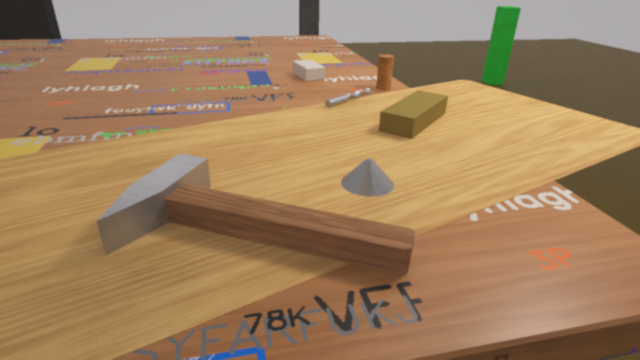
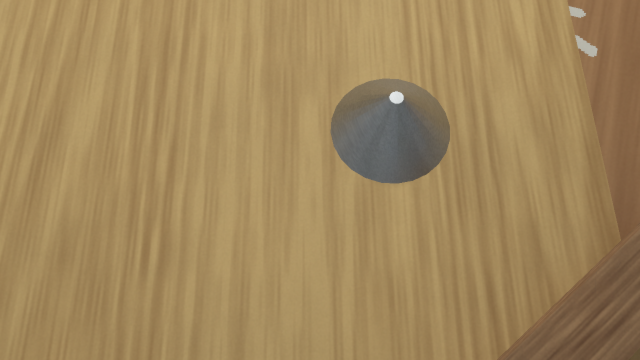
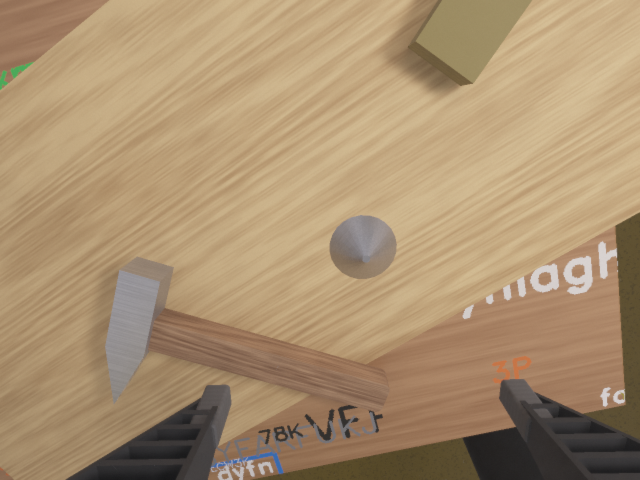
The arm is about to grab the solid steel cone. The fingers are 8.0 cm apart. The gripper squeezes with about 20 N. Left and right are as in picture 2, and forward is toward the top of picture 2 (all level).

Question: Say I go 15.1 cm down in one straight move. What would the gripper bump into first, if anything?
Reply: The table
